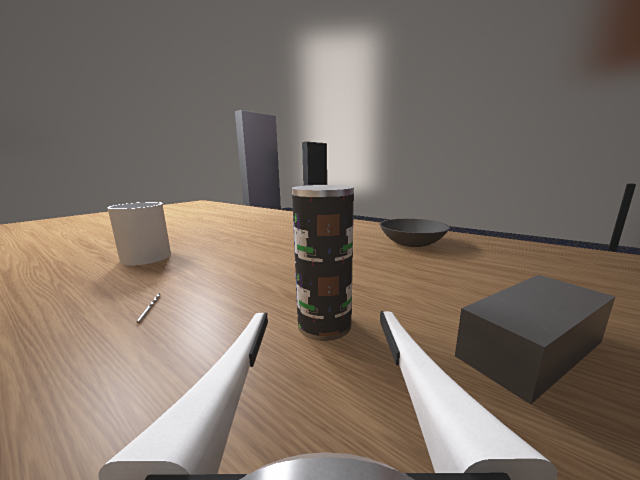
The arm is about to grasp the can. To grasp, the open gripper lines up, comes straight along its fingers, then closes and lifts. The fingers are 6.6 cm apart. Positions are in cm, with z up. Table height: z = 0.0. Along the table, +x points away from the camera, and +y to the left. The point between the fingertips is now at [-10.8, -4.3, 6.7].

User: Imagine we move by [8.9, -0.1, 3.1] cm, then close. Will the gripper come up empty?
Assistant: No.

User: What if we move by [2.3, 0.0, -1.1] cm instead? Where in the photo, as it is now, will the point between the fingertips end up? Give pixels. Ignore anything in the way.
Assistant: [323, 312]

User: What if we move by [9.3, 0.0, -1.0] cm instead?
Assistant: [322, 271]

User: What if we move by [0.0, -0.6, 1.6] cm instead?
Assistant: [334, 292]

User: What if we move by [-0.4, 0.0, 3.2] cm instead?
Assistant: [323, 268]

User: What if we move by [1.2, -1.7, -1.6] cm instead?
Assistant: [350, 328]

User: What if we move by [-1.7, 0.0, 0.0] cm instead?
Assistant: [324, 334]

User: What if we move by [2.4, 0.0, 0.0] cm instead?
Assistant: [323, 297]

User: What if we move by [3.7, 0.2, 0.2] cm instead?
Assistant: [319, 287]
